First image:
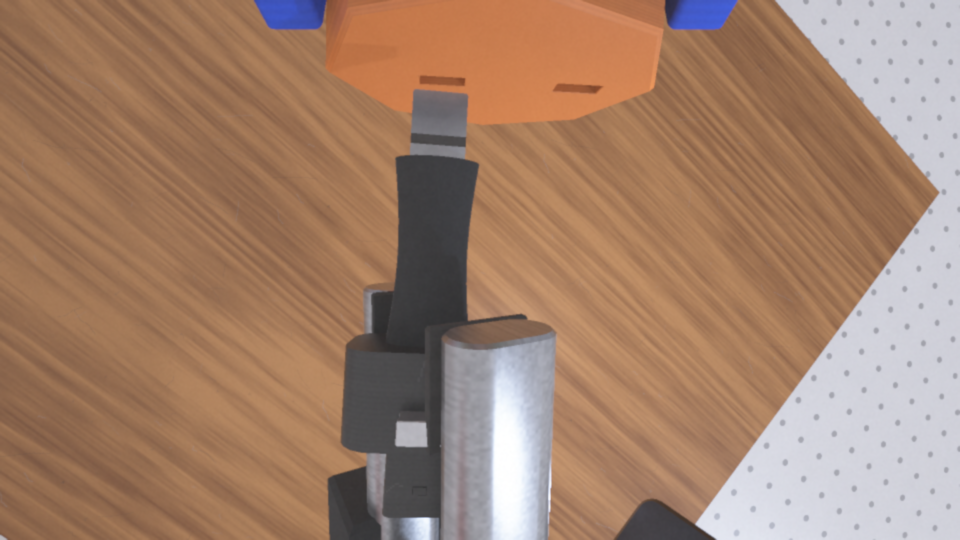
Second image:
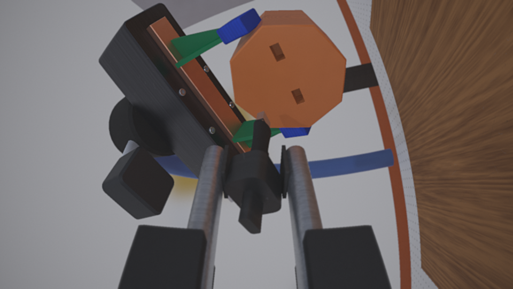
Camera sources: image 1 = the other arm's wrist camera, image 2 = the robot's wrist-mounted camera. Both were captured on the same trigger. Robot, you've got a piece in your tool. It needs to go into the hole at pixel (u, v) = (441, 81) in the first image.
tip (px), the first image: x=441, y=95
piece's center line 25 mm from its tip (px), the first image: x=431, y=270
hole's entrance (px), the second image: x=298, y=96
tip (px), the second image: x=263, y=117
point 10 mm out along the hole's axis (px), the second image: x=300, y=106
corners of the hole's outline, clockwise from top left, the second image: x=291, y=91, x=299, y=88, x=305, y=101, x=297, y=104
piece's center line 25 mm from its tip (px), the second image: x=259, y=153
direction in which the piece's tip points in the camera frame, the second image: [0.10, -0.67, 0.74]
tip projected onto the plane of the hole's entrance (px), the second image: x=264, y=108
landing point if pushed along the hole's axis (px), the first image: x=442, y=33

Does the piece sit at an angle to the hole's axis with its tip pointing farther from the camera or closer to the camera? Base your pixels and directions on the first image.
farther

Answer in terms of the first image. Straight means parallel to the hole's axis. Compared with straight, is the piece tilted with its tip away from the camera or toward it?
It's tilted with its tip away from the camera.

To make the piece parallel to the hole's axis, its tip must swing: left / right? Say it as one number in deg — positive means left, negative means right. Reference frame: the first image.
2

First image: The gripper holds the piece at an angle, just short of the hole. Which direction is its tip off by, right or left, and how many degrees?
Right, 2 degrees

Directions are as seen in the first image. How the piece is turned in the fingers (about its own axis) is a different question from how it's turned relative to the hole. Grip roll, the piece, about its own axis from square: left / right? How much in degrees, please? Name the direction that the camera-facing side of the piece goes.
26° left

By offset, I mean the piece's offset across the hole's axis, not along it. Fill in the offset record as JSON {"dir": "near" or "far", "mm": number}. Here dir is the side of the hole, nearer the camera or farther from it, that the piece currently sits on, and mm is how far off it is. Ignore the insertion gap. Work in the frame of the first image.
{"dir": "near", "mm": 19}

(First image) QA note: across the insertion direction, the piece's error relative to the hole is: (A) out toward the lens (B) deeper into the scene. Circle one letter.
A
